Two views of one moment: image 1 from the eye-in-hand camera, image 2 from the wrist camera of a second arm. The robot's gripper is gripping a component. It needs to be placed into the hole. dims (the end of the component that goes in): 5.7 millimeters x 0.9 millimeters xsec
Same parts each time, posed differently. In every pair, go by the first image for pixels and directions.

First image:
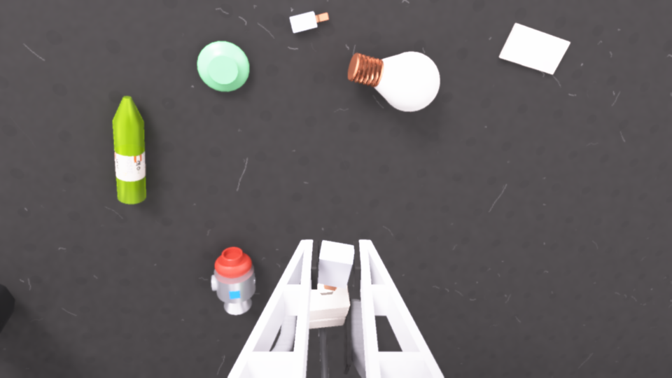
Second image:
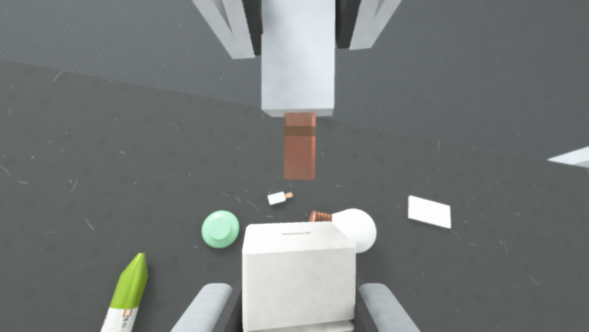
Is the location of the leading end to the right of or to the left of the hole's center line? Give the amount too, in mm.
1 mm right

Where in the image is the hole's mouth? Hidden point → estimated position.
[326, 293]

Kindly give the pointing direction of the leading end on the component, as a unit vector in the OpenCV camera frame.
[-0.09, 0.58, 0.81]

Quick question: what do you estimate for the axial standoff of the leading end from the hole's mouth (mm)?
11

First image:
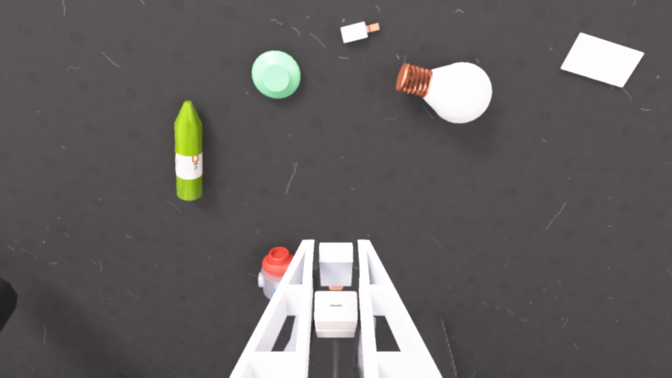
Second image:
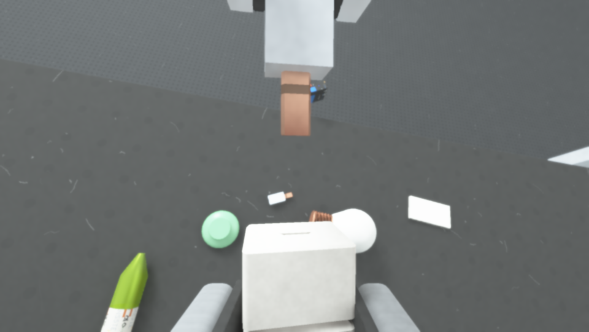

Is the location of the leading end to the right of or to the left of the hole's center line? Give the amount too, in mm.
0 mm

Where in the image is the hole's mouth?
[336, 305]

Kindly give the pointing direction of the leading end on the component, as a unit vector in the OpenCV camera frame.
[0.00, 0.58, 0.81]

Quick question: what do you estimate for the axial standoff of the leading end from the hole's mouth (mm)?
19

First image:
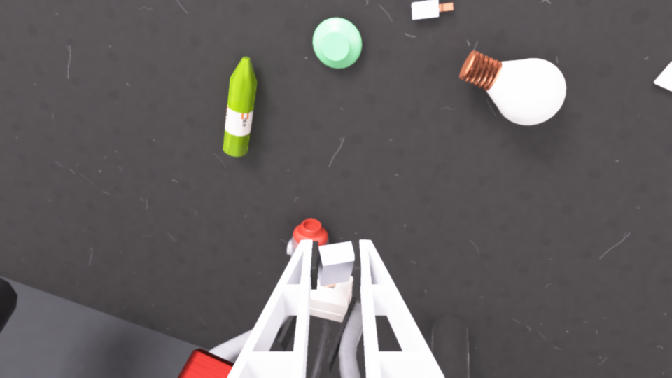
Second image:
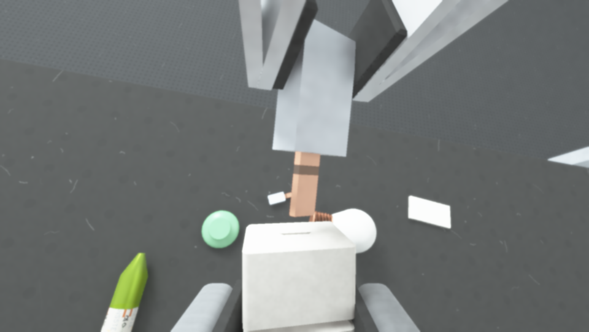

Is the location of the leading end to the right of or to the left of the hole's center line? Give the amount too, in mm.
1 mm right

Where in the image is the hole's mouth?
[328, 286]

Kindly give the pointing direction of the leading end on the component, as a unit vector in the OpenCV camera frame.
[-0.08, 0.53, 0.84]

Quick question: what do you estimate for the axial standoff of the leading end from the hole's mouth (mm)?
4

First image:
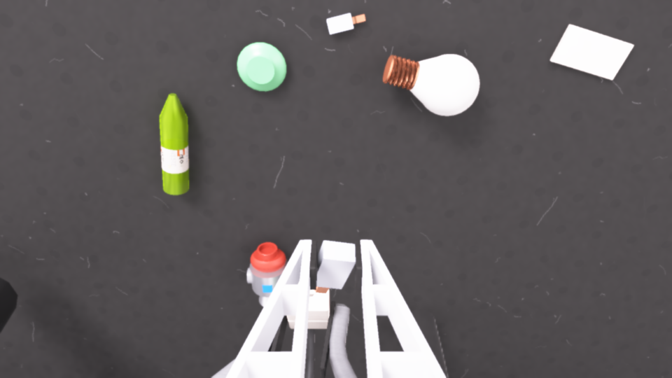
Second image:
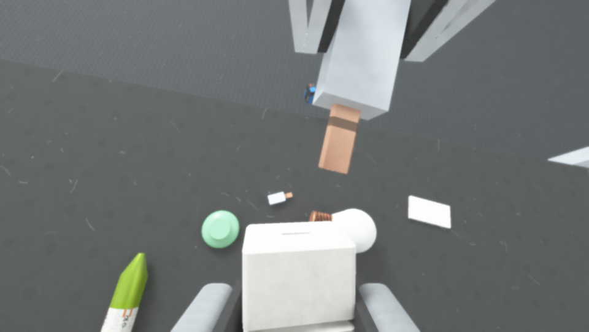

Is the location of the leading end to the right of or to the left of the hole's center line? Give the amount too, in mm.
6 mm right

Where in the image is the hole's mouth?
[307, 295]

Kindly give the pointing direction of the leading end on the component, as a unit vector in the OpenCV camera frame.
[-0.23, 0.62, 0.75]

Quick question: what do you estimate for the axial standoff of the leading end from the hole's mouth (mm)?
12

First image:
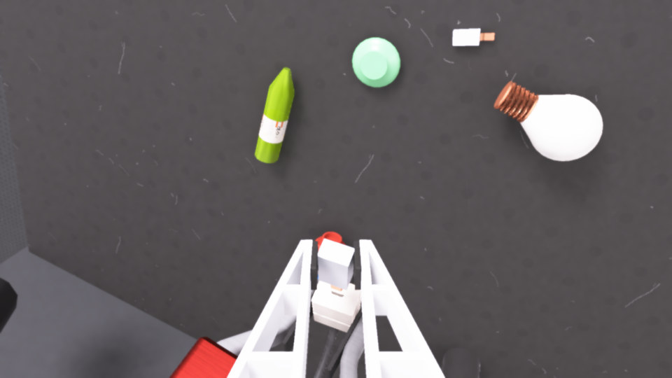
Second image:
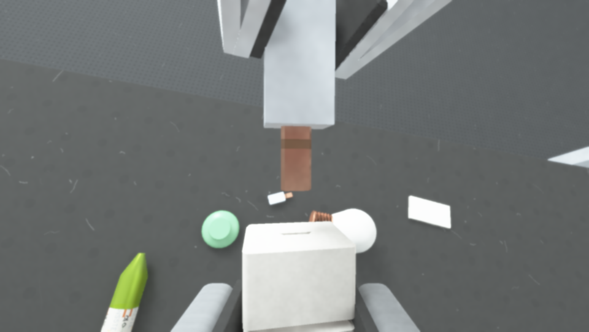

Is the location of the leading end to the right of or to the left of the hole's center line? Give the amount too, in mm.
1 mm left

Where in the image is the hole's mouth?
[337, 294]

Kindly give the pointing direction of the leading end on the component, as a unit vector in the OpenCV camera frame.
[0.00, 0.58, 0.81]

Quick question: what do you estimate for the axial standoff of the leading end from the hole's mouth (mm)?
9

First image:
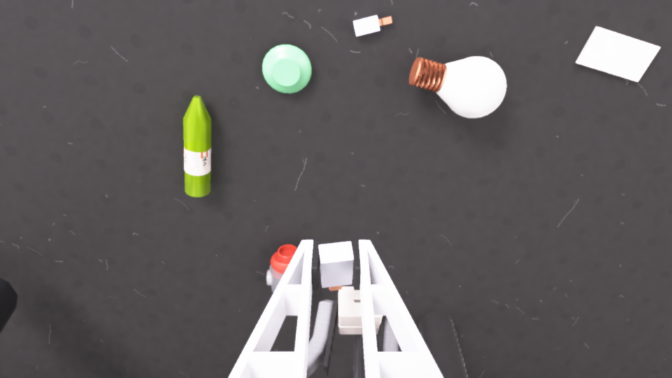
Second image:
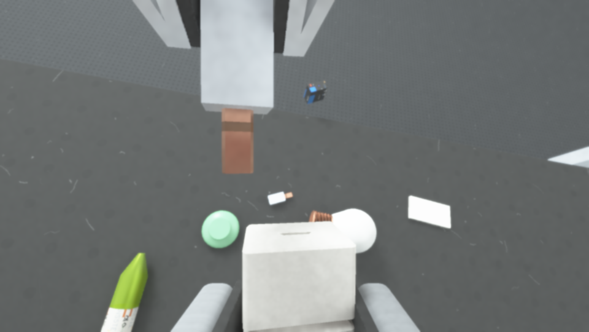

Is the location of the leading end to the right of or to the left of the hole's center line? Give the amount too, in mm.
11 mm left

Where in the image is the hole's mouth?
[360, 301]

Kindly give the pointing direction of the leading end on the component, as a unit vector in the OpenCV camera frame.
[0.00, 0.58, 0.81]

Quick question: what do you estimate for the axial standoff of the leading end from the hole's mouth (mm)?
12
